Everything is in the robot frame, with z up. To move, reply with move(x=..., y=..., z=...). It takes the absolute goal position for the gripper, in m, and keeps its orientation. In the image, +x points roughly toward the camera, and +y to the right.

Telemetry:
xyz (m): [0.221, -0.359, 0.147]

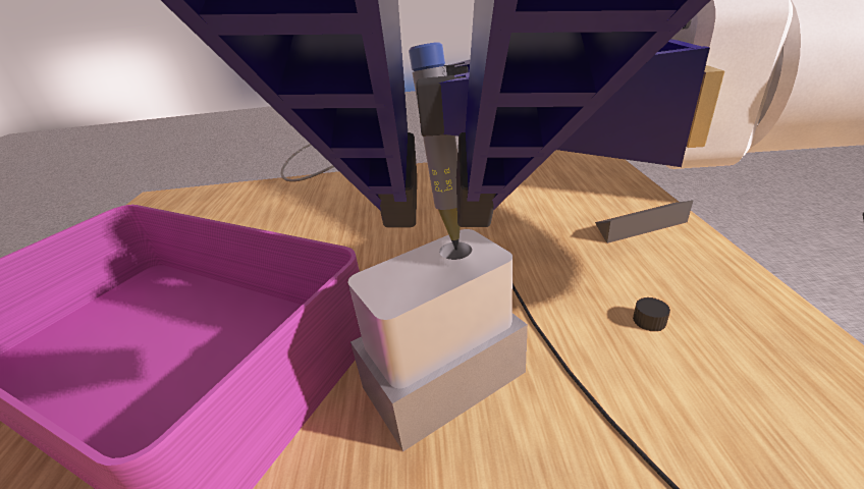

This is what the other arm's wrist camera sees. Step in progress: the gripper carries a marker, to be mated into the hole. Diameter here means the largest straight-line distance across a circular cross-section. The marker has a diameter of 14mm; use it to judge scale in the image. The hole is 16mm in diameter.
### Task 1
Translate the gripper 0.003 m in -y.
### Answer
move(x=0.221, y=-0.362, z=0.147)
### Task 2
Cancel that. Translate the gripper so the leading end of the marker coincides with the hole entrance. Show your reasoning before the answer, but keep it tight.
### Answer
Now at [0.221, -0.359, 0.147]
Move by [-0.001, 0.000, -0.001]
x: 0.221 - 0.001 = 0.220
y: -0.359 + 0.000 = -0.359
z: 0.147 - 0.001 = 0.146
=> move(x=0.220, y=-0.359, z=0.146)
